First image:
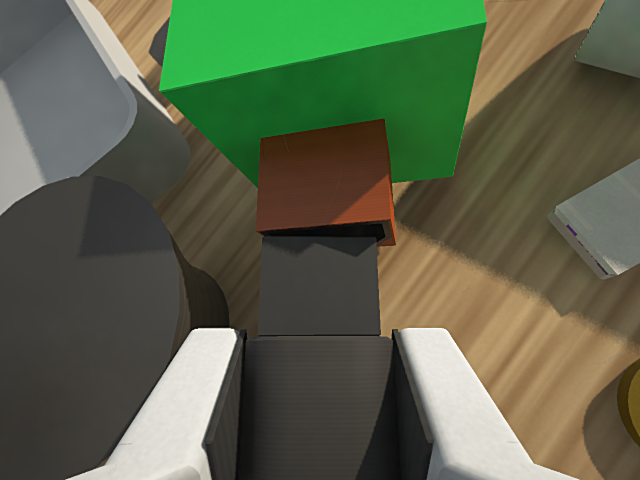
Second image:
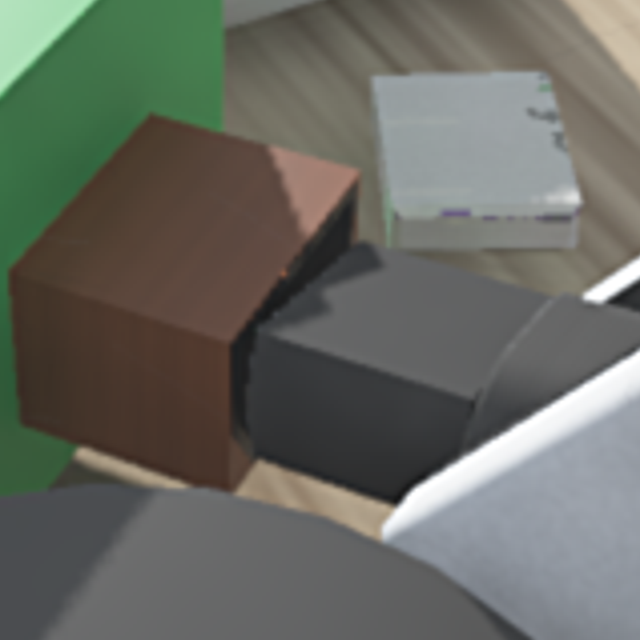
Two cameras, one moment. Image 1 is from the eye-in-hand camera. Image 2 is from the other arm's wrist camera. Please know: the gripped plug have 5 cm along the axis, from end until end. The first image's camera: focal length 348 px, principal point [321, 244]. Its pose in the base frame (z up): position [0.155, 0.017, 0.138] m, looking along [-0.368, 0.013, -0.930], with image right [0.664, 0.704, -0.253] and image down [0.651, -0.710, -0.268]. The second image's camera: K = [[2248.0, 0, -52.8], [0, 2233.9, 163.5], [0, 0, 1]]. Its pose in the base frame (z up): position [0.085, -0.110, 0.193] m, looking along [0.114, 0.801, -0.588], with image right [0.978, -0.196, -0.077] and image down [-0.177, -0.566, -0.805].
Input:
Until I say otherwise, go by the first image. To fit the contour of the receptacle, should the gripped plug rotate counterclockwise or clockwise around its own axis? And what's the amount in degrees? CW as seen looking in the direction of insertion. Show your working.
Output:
Across its tip, its midline runs from [267, 245] to [371, 245]
Matched to the receptacle, that would run from [270, 249] to [371, 241]
So it's rolled about 15° clockwise
So: Counterclockwise, 15°

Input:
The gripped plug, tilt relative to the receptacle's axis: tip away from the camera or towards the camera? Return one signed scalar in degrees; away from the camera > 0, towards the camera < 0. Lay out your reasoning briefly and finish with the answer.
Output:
If it were straight, the gripped plug would be seen about 74° from end-on
It's seen about 74° from end-on
Its rear end leans 74 - 74 = 0°
So: 0

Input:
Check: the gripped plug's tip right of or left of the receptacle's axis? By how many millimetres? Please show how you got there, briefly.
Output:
Tip at [319, 245], receptacle at [330, 238]
Gap along the axis ≈ 1.3 mm
Pushed straight in, it lands at [319, 239]
Its miss has a component of 11.6 px left
Scale that way ≈ 5.17 px/mm
Offset = 11.6 / 5.17 = 2.2 mm
So: Left, 2.2 mm

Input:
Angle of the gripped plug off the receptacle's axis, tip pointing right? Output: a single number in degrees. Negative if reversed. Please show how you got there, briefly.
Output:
Tip at [319, 245]
30 mm back along its center line: [319, 416]
If it were straight, that would be at [319, 416]
The difference has a component of 0.0 px right
At about 5.91 px/mm, that's 0.0 / 5.91 = 0.0 mm
Its rear end leans asin(0.0 / 30) = 0° that way
So: 0
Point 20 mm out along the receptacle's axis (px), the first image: [332, 346]
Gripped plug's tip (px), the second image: [298, 353]
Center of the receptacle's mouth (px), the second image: [296, 332]
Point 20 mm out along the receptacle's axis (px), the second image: [540, 410]
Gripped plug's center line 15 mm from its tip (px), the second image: [482, 412]
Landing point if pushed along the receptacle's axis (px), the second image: [284, 348]

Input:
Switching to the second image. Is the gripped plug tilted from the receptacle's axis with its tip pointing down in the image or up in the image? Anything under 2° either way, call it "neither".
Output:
neither
